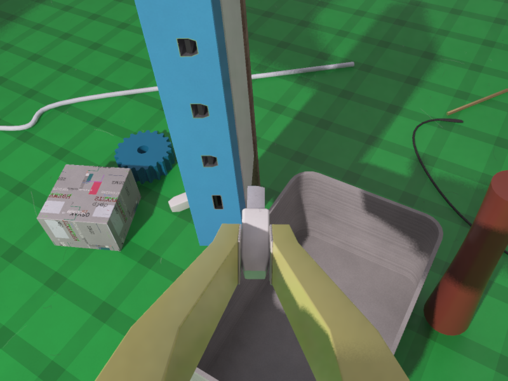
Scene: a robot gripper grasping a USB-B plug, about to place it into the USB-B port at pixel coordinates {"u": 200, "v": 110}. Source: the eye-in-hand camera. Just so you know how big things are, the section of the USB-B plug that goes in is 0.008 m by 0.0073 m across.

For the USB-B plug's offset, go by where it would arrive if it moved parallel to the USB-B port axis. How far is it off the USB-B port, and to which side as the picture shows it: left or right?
30 mm to the right
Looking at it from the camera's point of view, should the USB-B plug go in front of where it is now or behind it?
front
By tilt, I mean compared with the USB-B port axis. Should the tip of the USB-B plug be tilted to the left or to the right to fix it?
The tip should be tilted to the right.
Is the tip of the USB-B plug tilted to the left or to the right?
The tip is tilted to the left.
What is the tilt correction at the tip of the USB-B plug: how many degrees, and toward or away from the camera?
5° away from the camera
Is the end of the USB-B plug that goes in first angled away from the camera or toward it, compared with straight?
toward
